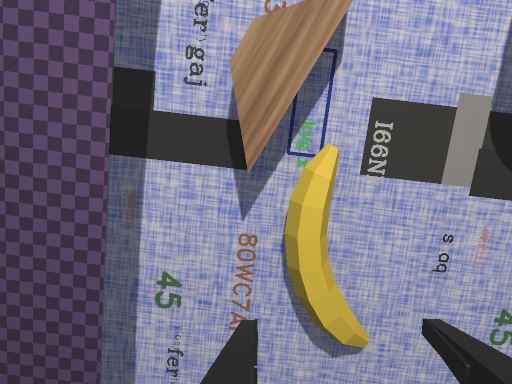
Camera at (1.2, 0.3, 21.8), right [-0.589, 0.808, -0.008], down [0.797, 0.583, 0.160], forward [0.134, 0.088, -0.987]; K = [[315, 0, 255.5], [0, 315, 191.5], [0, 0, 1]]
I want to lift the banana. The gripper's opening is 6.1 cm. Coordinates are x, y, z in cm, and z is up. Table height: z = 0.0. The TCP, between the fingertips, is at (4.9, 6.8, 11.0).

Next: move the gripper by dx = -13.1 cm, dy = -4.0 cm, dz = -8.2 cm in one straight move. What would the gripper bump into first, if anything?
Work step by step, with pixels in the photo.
Path of the gripper's tip: (339, 326) to (392, 30)
Height above the table: 11.0 cm to 2.7 cm
After 14.8 cm, a finger hits the trapezoidal block at (328, 40).
Answer: The trapezoidal block
